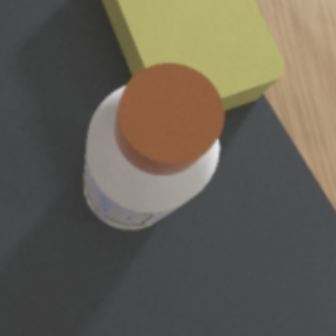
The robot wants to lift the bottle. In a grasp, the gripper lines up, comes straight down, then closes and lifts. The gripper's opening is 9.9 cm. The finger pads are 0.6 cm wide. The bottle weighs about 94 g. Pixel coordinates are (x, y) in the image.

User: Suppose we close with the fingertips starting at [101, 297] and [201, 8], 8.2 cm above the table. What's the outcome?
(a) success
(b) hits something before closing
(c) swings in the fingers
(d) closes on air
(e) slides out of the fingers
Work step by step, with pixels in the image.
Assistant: Way in: clear.
The fingers overlap it by 2.6 cm from their tips.
Width at the pads: 3.5 cm
Once gripped, the pads press on it about 30° from head-on.
Weight: about 94 g
Center of mass: [142, 161], 0.1 cm horizontally from the middle of where it's gripped
The pads can hold that.
Answer: a
